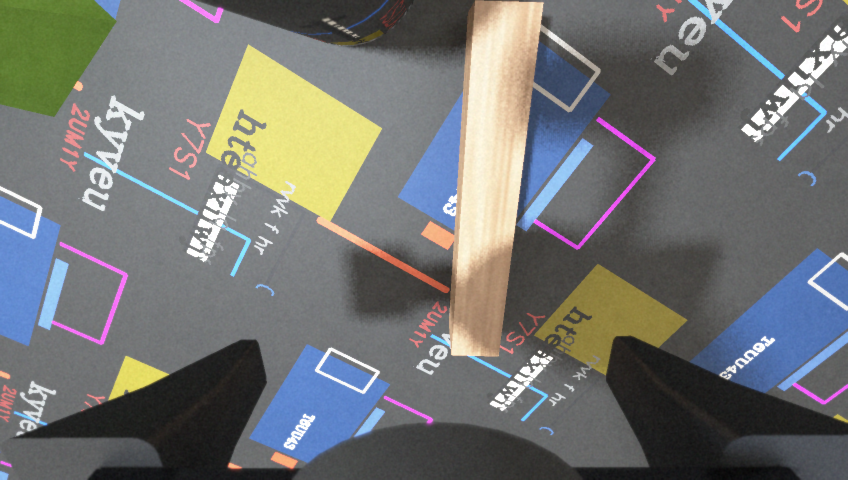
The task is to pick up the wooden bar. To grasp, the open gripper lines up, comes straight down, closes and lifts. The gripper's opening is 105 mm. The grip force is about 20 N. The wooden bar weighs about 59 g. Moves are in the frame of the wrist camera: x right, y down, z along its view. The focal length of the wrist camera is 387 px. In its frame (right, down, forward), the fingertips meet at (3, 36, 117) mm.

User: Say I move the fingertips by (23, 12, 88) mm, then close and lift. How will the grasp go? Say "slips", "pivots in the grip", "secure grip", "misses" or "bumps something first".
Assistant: secure grip

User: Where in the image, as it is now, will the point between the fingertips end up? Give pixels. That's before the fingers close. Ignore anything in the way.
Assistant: (472, 330)
